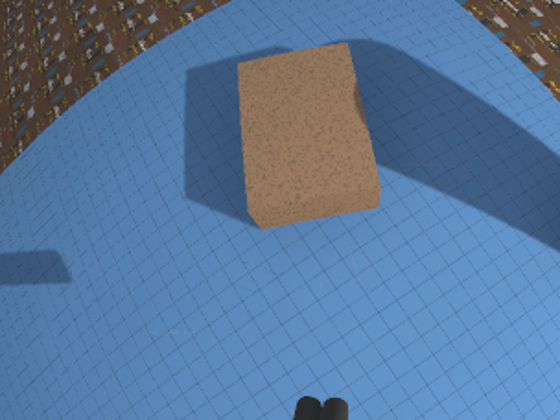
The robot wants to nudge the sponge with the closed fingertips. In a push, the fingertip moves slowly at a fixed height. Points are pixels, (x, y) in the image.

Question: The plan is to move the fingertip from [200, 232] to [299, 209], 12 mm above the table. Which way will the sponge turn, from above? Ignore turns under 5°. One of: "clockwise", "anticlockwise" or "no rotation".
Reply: anticlockwise
